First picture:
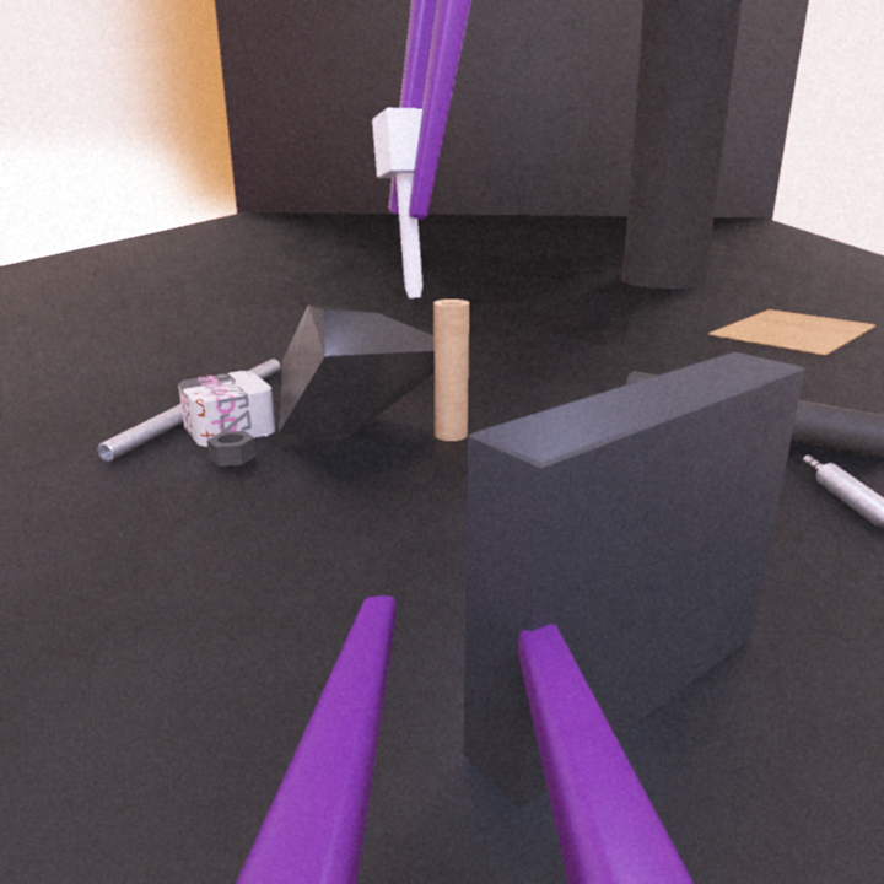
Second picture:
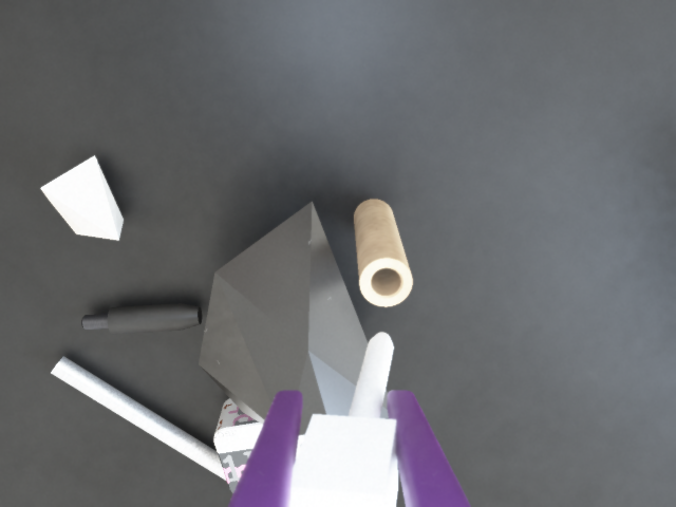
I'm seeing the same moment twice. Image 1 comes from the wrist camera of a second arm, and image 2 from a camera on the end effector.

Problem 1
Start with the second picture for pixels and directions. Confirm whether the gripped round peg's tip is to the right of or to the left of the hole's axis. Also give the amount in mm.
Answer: 3.5 mm left
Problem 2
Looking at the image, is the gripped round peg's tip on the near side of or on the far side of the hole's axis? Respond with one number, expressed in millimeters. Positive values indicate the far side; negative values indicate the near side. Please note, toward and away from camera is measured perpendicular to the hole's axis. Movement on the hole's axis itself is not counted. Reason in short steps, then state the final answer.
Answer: The second picture: tip at (382, 339), hole at (386, 282)
The first picture: tip at (414, 297), hole at (451, 302)
Let g be the gap along the axis, d the offset away from the second picture's camera, and s the offset to the right in the second picture
s ≈ -3.5 mm
In the second picture it looks 15.0 mm out along the axis: 0.41 g + 0.91 d + 0.02 s = 15.0
In the first picture it looks 2.2 mm out along the axis: 0.98 g - 0.1 d - 0.17 s = 2.2
Solving: g = 3.2 mm, d = 15.1 mm
Answer: 15.1
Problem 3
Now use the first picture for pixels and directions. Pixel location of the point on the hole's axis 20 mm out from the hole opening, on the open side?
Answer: (451, 252)
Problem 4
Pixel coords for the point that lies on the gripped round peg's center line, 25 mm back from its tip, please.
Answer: (409, 232)
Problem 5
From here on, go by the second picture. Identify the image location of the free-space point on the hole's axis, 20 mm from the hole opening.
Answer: (392, 316)
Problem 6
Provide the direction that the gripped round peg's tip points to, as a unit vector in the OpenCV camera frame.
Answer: [0.19, -0.37, 0.91]
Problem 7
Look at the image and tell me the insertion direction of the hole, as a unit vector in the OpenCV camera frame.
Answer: [0.00, -0.37, 0.93]
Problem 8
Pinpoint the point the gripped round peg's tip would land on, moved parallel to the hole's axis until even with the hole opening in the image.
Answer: (381, 333)
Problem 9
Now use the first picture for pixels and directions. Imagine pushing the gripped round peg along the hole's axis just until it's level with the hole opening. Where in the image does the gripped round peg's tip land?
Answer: (414, 305)
